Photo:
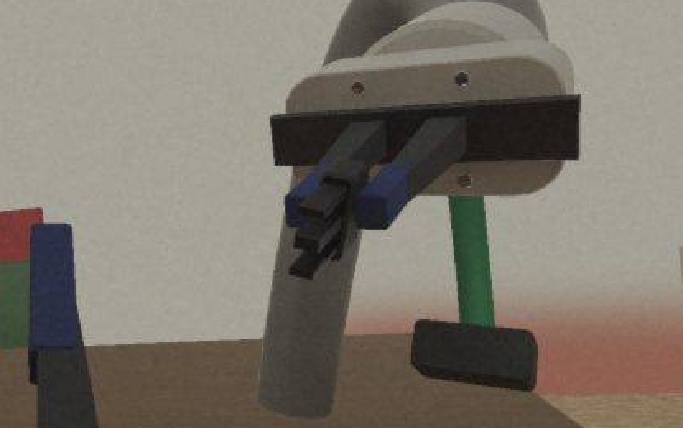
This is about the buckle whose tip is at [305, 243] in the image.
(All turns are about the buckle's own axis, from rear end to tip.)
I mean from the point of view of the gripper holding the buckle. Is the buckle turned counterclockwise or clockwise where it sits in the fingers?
counterclockwise
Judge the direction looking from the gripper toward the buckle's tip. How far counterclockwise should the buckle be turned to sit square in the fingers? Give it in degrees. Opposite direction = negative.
-13.6
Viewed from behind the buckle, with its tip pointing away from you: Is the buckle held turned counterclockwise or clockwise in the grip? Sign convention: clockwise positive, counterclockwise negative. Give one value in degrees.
-13.6
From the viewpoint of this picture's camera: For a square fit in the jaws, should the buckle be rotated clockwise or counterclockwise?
counterclockwise
